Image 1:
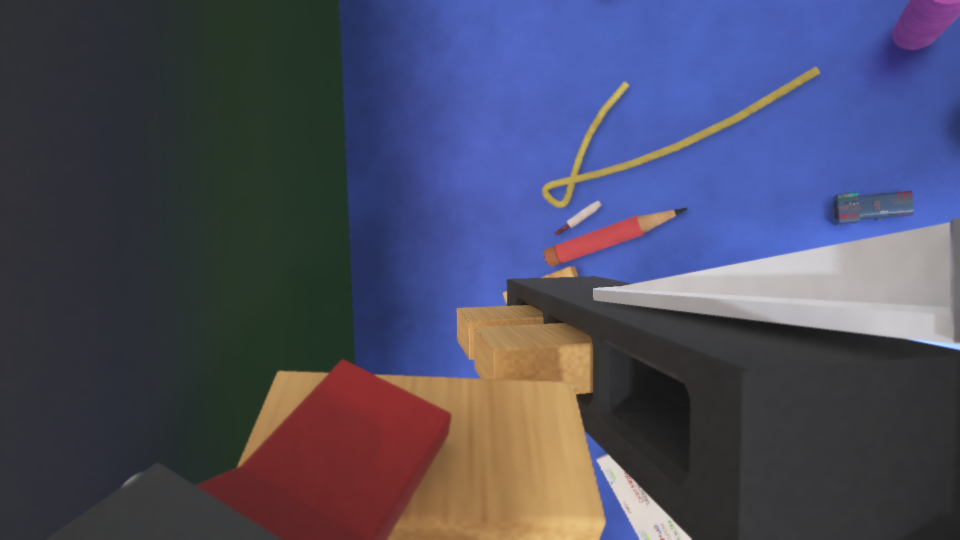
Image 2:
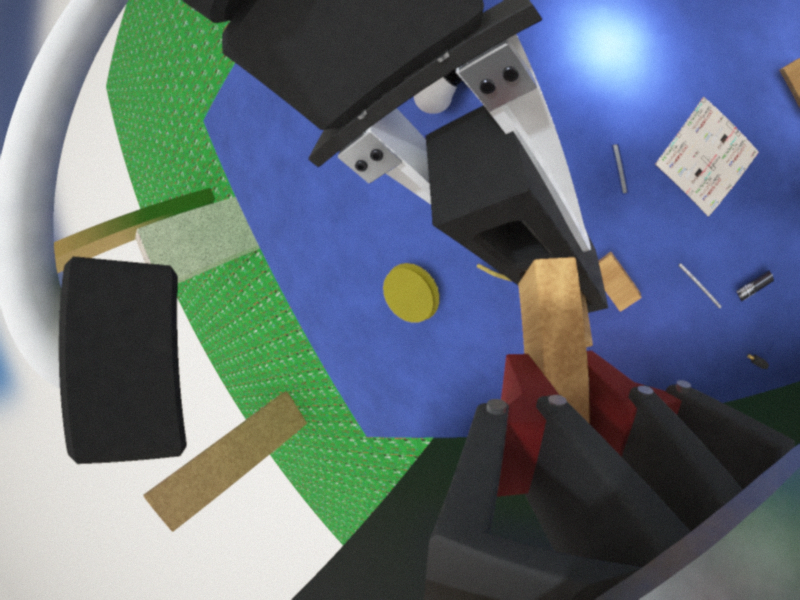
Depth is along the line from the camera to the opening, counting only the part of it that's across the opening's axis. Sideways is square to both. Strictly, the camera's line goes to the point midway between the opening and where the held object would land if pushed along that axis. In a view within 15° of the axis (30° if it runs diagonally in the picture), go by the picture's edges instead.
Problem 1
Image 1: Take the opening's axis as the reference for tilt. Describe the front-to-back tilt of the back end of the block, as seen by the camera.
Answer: Leaning away from the camera
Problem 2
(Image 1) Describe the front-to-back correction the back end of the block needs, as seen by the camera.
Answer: Leaning toward the camera
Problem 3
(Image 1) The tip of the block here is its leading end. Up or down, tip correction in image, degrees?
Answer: Up 6°
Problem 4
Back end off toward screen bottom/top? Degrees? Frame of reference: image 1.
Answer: Toward screen top, 6°
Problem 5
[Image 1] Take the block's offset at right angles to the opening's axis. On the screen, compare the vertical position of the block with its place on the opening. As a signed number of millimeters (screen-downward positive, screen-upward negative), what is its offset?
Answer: +10.9 mm
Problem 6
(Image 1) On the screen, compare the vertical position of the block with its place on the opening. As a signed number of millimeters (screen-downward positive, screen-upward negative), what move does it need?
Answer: -10.9 mm
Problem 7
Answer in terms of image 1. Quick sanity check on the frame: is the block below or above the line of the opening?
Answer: Below
